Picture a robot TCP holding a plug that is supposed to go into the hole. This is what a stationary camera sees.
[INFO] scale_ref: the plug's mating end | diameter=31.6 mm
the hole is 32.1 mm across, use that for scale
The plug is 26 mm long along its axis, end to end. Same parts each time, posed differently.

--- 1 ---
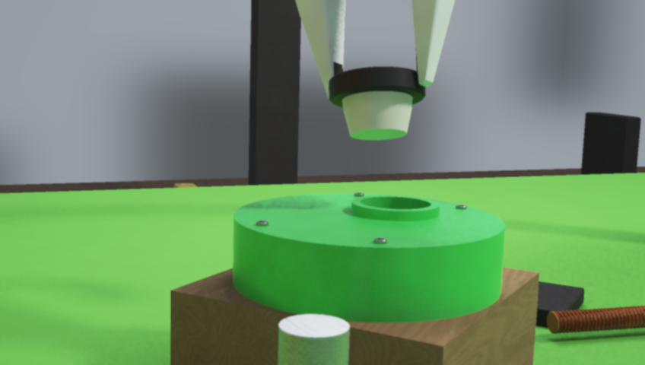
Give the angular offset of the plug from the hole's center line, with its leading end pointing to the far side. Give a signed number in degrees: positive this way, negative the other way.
-17
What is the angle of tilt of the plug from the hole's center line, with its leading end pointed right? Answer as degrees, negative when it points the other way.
+4
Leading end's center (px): (378, 134)
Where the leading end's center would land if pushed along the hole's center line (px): (376, 198)

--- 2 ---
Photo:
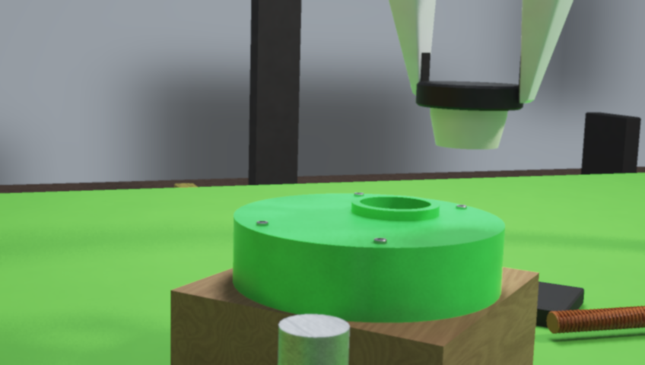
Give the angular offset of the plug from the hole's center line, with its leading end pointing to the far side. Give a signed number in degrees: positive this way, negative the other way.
0
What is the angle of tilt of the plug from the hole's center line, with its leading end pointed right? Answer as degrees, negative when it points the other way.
0
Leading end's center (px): (466, 145)
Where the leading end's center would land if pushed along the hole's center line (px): (463, 213)

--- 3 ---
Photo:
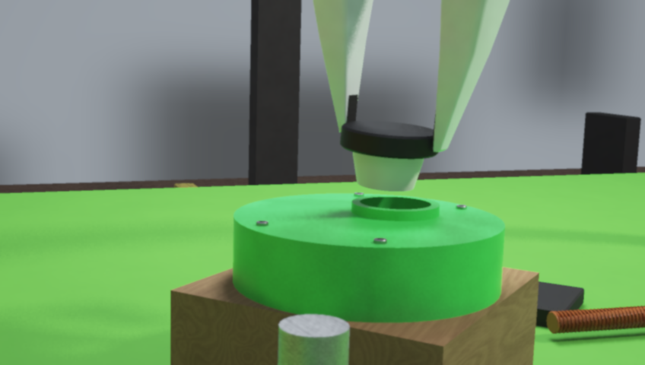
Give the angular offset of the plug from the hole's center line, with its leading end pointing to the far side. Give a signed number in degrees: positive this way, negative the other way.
+3
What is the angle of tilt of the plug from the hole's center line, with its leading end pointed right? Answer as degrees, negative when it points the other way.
-3
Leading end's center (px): (385, 185)
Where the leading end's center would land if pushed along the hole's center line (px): (384, 200)

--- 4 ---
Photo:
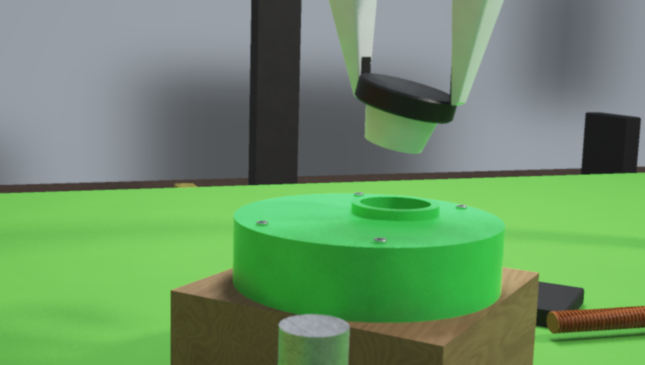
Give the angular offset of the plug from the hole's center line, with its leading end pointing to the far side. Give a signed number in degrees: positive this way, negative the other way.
+6
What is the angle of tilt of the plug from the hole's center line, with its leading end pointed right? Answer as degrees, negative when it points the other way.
-13
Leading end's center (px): (393, 143)
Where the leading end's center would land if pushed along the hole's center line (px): (390, 203)

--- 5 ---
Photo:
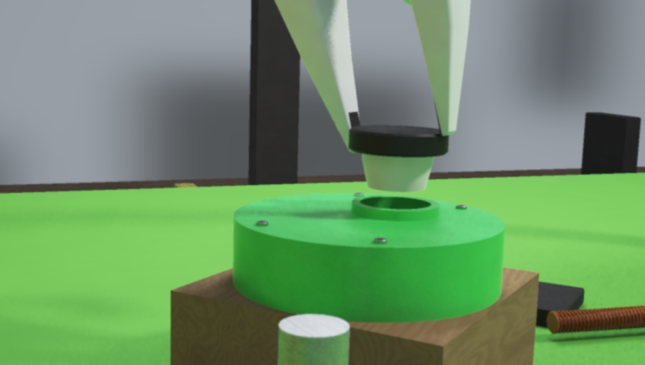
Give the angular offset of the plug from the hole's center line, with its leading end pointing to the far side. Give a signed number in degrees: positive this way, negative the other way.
0
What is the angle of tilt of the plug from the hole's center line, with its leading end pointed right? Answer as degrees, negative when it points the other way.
0
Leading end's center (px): (396, 187)
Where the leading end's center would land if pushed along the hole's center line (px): (395, 202)

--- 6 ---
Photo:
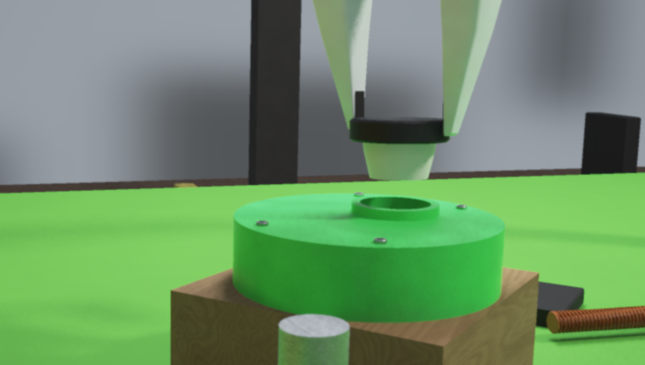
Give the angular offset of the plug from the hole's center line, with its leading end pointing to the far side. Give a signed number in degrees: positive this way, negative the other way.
-2
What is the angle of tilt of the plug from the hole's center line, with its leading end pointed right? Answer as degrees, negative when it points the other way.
+1
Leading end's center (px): (398, 177)
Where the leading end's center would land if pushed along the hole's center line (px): (397, 203)

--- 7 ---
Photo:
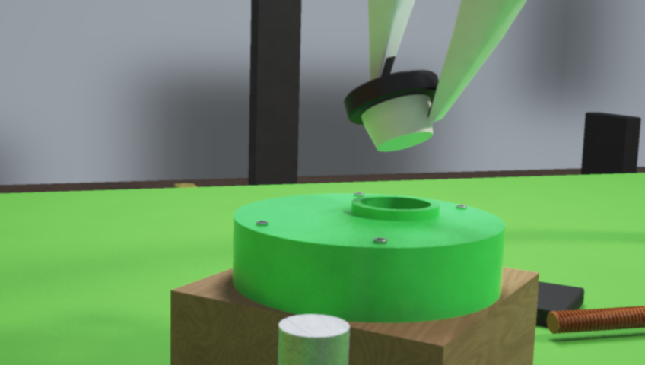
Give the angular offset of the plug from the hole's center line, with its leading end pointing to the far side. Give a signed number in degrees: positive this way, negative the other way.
-20
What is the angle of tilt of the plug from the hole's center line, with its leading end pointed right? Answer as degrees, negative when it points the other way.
+17
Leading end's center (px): (404, 141)
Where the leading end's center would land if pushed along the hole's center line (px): (402, 200)
